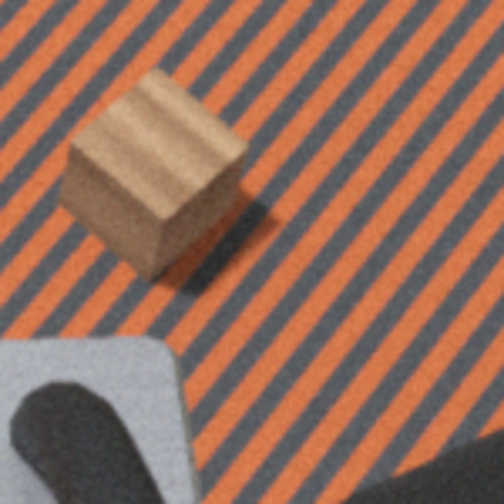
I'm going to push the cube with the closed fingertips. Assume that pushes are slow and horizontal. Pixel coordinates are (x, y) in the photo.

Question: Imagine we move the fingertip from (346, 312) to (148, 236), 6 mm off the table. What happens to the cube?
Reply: It slides, and turns clockwise by about 35° (seen from above).
